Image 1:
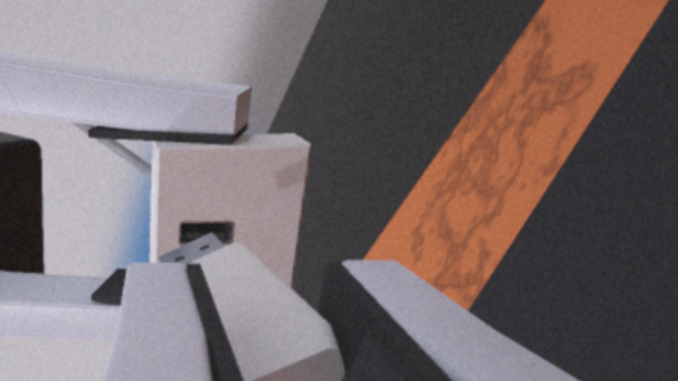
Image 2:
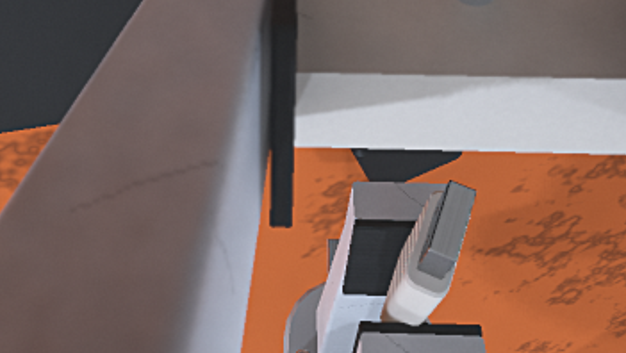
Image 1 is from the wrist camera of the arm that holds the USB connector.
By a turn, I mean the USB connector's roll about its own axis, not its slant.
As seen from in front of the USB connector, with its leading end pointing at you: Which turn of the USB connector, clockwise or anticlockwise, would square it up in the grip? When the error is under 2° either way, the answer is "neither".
anticlockwise
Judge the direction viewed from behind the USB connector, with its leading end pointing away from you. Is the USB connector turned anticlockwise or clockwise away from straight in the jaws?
anticlockwise
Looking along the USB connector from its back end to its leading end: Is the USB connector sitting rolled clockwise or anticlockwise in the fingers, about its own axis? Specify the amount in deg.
22° anticlockwise
